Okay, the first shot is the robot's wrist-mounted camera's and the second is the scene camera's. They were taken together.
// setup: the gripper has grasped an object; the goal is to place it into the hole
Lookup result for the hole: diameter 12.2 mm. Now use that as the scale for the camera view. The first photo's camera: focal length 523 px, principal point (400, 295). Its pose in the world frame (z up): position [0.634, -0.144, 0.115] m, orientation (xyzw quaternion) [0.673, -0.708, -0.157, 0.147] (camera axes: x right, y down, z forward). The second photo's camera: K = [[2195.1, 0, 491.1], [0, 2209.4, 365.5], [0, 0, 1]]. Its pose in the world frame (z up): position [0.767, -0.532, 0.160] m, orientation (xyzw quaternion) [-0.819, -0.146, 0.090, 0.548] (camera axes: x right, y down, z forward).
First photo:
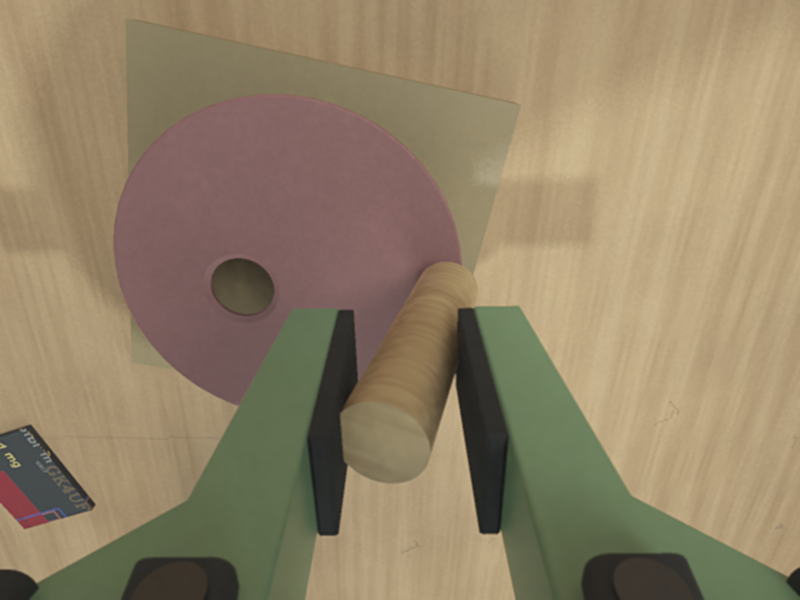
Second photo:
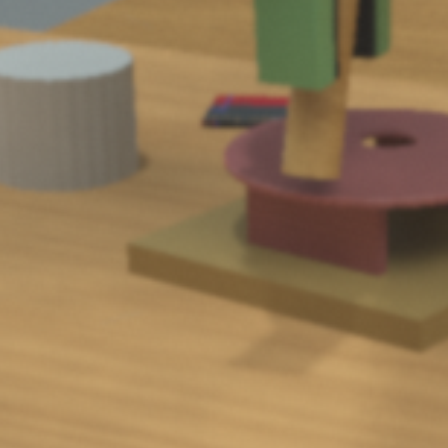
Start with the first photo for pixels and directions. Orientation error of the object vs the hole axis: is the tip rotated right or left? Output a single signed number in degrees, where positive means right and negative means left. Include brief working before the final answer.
Tip at (447, 290)
30 mm back along its center line: (409, 379)
If it were straight, that would be at (465, 383)
The difference has a component of 53.3 px left
At about 7.34 px/mm, that's 53.3 / 7.34 = 7.3 mm
Its tail end leans asin(7.3 / 30) = 14° that way, so its tip points right
Answer: 14
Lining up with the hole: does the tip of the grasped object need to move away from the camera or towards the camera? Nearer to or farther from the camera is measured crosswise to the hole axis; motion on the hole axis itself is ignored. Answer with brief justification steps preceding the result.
The first photo: tip at (447, 290), hole at (241, 289)
The second photo: tip at (310, 175), hole at (389, 137)
Let g be the gap along the axis, d the offset away from the first photo's camera, and s the offset to the right in the first photo
s ≈ 37.5 mm
In the first photo it looks -19.8 mm out along the axis: 0.49 g + 0.81 d - 0.32 s = -19.8
In the second photo it looks -7.4 mm out along the axis: 0.96 g + 0.19 d - 0.22 s = -7.4
Solving: g = 3.2 mm, d = -11.5 mm
Answer: Away
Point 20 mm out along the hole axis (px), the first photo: (205, 341)
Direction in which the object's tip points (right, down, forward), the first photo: [0.25, -0.41, 0.88]
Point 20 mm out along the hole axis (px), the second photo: (389, 45)
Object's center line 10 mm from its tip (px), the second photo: (315, 124)
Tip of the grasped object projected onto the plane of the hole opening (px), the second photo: (311, 189)
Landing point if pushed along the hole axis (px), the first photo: (446, 284)
